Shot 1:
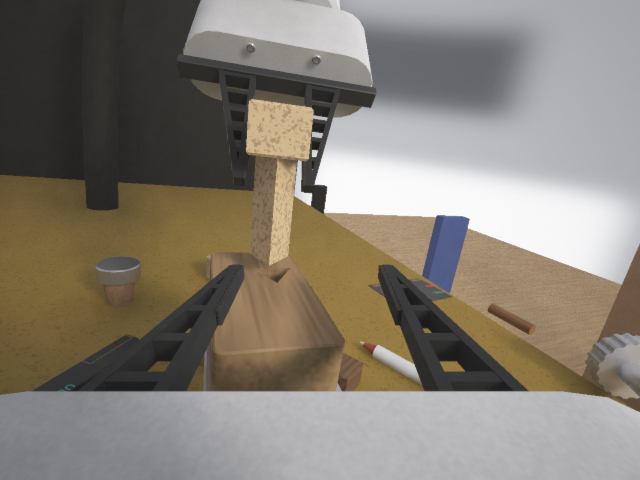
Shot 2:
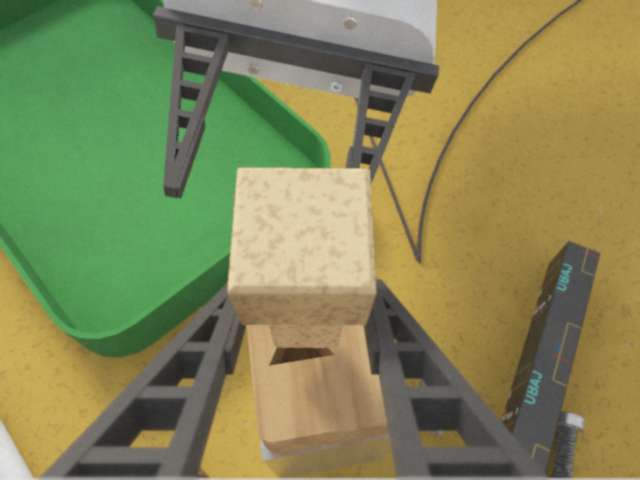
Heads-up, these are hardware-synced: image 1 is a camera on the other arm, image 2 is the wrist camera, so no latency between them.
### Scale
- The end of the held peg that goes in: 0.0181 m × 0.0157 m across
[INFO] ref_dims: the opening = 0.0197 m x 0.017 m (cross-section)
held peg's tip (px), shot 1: (269, 258)
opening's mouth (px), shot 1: (272, 272)
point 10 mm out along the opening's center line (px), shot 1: (274, 252)
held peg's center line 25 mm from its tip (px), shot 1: (273, 204)
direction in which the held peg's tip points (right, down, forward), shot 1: [-0.11, 0.96, 0.24]
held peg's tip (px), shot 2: (306, 329)
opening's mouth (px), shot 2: (299, 341)
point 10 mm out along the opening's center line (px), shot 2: (297, 331)
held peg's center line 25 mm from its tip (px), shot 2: (305, 301)
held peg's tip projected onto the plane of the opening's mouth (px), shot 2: (307, 337)
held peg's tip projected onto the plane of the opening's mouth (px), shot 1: (267, 273)
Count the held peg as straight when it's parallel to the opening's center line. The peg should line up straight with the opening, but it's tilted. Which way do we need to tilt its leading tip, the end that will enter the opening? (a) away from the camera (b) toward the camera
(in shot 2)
b
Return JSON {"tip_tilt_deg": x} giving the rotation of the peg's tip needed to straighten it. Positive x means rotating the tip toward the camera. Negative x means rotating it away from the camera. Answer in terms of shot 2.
{"tip_tilt_deg": 3}
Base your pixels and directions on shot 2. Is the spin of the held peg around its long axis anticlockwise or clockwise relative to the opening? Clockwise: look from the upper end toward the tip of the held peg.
clockwise
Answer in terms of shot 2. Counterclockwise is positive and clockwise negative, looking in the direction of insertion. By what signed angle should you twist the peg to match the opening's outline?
+10°
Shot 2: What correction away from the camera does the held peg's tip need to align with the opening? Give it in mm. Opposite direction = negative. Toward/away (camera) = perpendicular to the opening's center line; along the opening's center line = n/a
-1
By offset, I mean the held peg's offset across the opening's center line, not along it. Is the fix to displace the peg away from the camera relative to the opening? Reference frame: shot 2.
No
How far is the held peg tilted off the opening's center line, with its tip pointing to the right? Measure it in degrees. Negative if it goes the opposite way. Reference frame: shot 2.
0
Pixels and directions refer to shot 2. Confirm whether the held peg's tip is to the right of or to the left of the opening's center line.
right
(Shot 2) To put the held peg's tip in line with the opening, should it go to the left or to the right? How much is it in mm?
3 mm left
